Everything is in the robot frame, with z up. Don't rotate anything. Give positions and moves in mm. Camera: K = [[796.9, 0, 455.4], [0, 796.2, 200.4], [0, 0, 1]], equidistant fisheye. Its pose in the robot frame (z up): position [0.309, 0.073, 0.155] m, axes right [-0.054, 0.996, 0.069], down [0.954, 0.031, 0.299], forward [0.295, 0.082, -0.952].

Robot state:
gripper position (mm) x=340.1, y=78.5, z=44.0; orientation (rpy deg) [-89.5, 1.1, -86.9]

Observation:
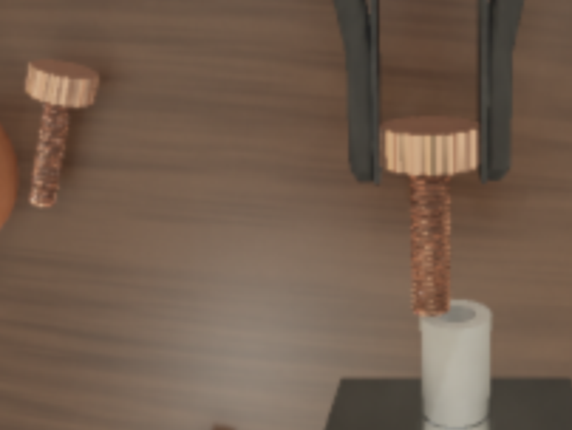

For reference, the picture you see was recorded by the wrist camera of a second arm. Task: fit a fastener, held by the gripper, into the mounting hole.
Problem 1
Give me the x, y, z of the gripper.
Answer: x=340.1, y=78.5, z=44.0
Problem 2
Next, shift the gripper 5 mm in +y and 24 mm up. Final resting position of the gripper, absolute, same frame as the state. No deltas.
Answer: x=340.1, y=83.5, z=68.0
